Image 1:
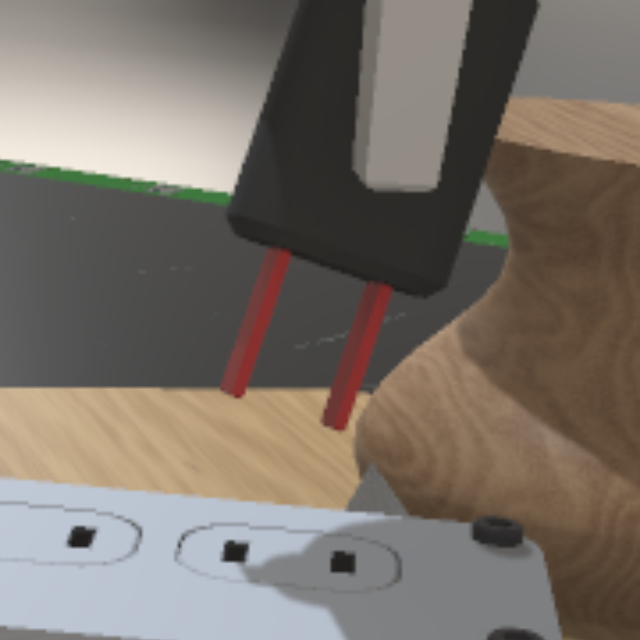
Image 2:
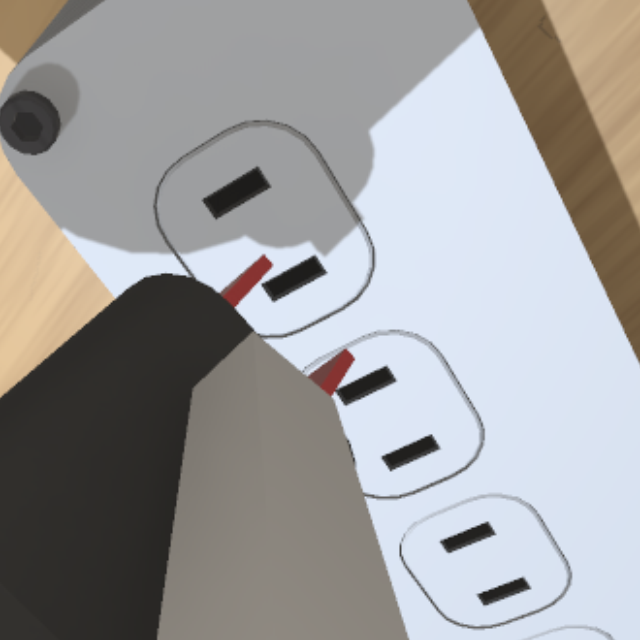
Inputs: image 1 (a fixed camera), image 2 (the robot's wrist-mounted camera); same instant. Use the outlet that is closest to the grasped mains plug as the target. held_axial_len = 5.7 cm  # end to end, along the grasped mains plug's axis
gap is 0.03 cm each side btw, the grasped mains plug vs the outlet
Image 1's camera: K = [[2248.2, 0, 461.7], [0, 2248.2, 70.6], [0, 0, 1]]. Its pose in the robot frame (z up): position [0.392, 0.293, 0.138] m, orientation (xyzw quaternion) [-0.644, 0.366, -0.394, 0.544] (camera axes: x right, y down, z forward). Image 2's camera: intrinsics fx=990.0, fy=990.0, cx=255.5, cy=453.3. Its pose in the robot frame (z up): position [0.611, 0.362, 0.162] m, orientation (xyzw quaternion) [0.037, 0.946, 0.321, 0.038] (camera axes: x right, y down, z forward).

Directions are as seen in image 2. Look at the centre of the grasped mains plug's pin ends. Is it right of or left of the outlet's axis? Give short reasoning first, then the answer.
Tip at (290,321), outlet at (265,237)
Gap along the axis ≈ 17.7 mm
Pushed straight in, it lands at (293,246)
Its miss has a component of 28.3 px right
Scale that way ≈ 8.48 px/mm
Offset = 28.3 / 8.48 = 3.3 mm
Answer: Right

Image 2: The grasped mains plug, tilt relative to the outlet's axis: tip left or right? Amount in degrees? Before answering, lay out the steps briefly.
Tip at (290,321)
30 mm back along its center line: (167,478)
If it were straight, that would be at (282,511)
The difference has a component of 117.8 px left
At about 12.45 px/mm, that's 117.8 / 12.45 = 9.5 mm
Its tail end leans asin(9.5 / 30) = 18° that way, so its tip points right
Answer: Right, 18°

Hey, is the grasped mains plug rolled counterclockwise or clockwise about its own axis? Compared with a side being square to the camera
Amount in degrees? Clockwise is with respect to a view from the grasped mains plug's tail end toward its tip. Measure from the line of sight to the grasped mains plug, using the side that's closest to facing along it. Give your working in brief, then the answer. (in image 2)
Across its tip, its midline runs from (244,270) to (335,372)
Square to the camera, that would run from (236,278) to (343,364)
So it's rolled about 12° clockwise
Answer: Clockwise, 12°

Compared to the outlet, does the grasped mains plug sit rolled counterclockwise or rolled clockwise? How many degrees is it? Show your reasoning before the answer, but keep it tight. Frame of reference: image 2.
Across its tip, its midline runs from (244,270) to (335,372)
Matched to the outlet, that would run from (257,262) to (322,378)
So it's rolled about 14° counterclockwise
Answer: Counterclockwise, 14°

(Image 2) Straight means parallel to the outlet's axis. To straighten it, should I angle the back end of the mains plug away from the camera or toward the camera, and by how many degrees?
Away from the camera, 3 degrees

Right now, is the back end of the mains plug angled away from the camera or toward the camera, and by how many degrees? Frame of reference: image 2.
Toward the camera, 3 degrees

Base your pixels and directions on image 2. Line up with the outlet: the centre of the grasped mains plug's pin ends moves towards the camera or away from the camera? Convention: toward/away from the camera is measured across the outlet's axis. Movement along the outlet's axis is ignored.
Towards

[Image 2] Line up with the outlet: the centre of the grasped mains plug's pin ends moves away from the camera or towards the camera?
Towards
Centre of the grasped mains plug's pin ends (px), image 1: (281,412)
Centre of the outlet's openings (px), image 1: (289,557)
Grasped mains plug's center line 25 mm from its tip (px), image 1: (350,207)
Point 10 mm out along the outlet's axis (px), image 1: (298,474)
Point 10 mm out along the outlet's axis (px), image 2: (262,277)
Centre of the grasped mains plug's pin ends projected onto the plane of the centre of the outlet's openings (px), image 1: (266,560)

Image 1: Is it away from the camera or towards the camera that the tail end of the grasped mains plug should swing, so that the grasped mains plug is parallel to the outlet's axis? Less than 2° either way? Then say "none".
Towards

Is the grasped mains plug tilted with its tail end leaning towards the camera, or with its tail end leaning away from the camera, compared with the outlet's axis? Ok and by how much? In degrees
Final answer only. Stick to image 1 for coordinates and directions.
Away, 14°
